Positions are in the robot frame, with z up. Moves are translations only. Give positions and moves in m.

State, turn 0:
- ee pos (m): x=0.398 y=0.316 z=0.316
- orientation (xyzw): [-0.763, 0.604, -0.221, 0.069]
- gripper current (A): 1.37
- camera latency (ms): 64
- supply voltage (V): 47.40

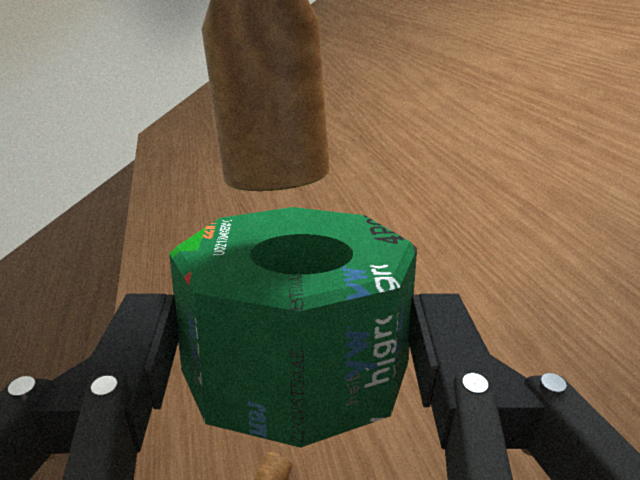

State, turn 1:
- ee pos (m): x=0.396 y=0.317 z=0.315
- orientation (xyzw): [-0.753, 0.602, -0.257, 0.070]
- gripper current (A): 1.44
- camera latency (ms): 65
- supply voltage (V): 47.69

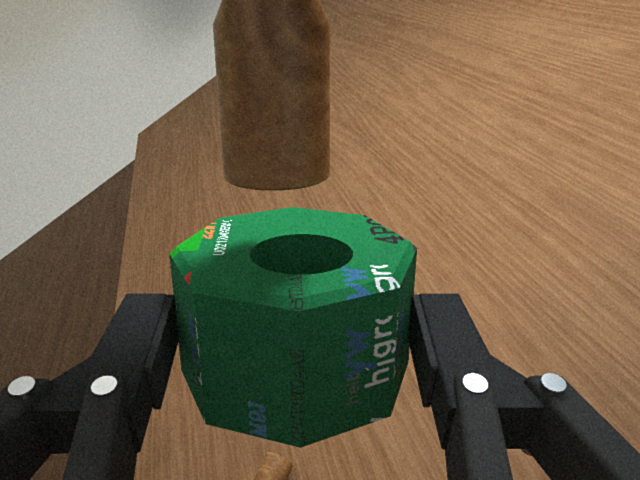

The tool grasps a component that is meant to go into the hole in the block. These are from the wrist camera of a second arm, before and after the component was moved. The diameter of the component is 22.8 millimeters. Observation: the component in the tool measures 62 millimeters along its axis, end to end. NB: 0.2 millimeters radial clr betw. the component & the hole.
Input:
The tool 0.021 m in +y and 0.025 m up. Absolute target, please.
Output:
x=0.396 y=0.338 z=0.340
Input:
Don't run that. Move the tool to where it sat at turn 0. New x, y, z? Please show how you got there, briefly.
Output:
Now at x=0.396 y=0.317 z=0.315
Move by x=0.002 y=-0.001 z=0.001
x: 0.396 + 0.002 = 0.398
y: 0.317 - 0.001 = 0.316
z: 0.315 + 0.001 = 0.316
So: x=0.398 y=0.316 z=0.316
